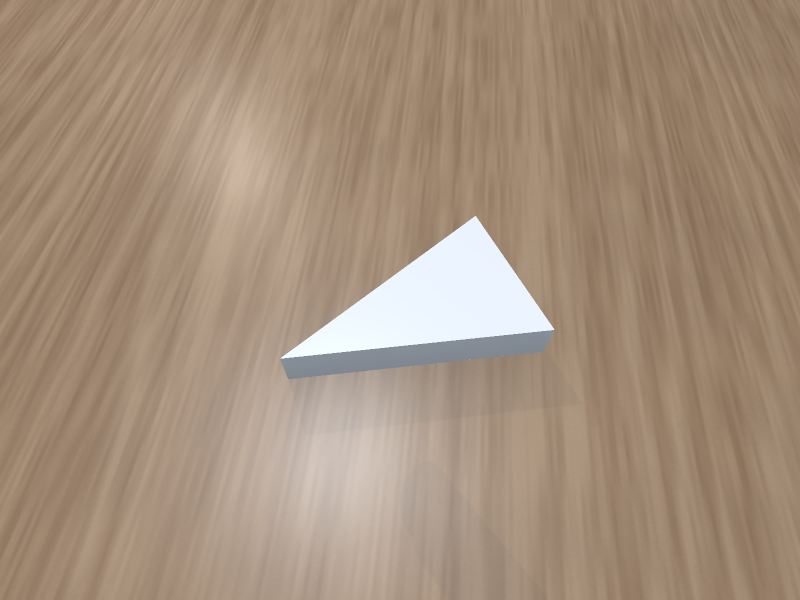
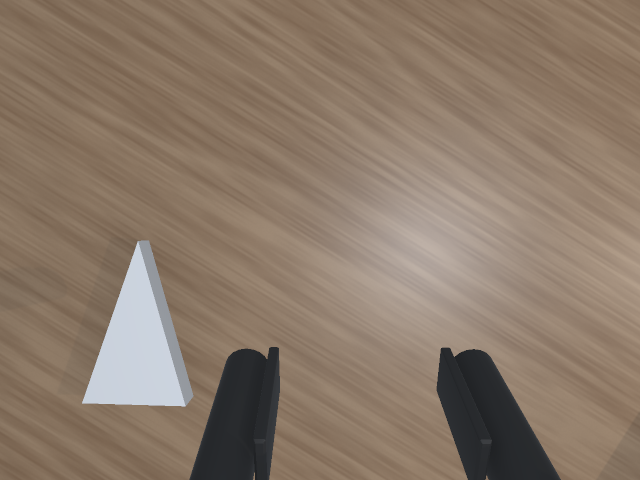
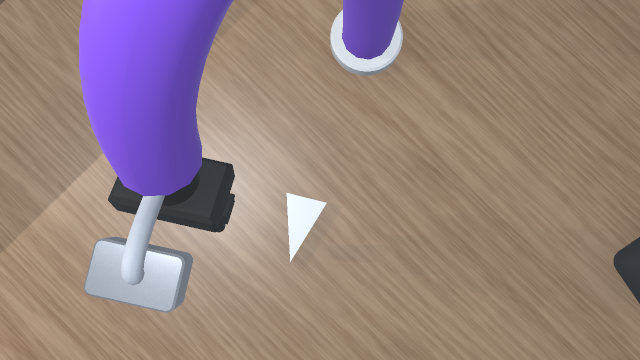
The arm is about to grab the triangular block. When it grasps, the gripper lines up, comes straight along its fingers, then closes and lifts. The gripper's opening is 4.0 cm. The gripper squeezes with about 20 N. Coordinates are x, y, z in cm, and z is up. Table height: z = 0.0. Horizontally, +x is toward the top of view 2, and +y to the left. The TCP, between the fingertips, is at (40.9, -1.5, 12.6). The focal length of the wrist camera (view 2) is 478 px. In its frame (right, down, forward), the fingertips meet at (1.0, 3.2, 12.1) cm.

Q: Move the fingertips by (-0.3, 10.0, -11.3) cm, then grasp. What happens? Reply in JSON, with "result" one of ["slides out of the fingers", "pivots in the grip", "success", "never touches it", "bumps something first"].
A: {"result": "success"}
